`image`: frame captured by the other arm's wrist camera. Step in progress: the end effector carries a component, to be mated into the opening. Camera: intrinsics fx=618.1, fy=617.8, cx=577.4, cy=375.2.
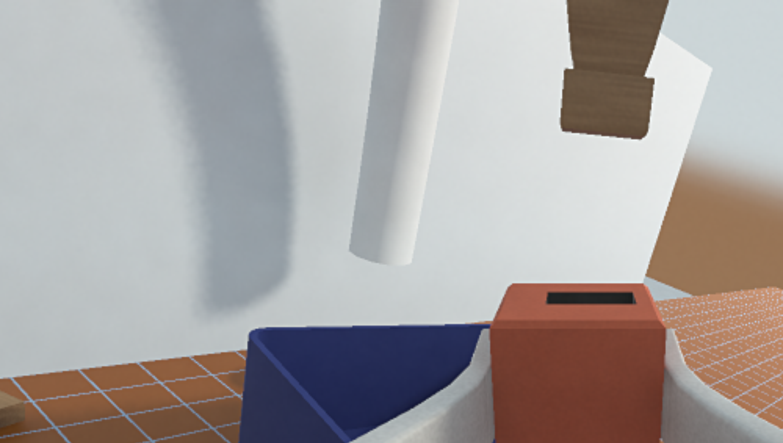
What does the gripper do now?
Tilt the component's back end 5° to the left and 6° toward the viewer, pivoting on its tip. Move the component 1.9 mm to the left and 1.1 mm away from the viewer. Then push it straight in.
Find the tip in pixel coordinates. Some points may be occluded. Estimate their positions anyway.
(602, 133)
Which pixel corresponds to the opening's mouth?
(590, 297)
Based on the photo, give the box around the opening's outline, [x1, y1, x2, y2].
[545, 291, 637, 304]
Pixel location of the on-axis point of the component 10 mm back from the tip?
(608, 73)
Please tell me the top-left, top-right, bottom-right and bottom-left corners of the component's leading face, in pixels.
(561, 127), (645, 136), (640, 139), (562, 131)
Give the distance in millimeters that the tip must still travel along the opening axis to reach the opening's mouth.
30.6 mm
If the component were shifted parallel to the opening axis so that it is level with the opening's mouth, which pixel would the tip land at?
(600, 299)
